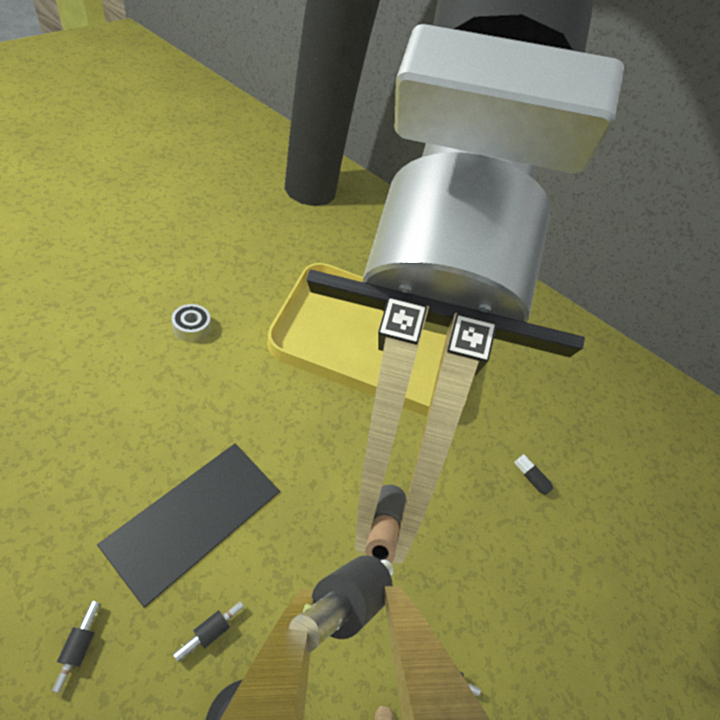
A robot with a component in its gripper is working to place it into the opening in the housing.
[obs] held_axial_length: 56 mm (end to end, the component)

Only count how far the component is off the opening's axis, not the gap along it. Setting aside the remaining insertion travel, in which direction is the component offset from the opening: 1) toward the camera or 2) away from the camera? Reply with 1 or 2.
1
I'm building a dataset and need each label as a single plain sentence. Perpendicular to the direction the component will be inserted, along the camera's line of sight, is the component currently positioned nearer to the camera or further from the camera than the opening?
It is positioned nearer to the camera.
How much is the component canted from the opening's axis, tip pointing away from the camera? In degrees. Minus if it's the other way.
17
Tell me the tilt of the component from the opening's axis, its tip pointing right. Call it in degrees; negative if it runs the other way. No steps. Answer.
17
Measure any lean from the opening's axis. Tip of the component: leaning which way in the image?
Right
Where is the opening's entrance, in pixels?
(380, 552)
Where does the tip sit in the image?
(385, 568)
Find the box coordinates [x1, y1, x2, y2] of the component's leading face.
[377, 560, 393, 577]
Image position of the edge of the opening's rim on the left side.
(371, 550)
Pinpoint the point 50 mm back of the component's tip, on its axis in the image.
(316, 623)
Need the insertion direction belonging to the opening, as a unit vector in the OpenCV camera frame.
[0.16, -0.22, 0.96]
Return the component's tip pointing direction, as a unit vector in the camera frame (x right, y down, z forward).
[0.38, 0.12, 0.92]
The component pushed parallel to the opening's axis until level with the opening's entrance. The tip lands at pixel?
(390, 539)
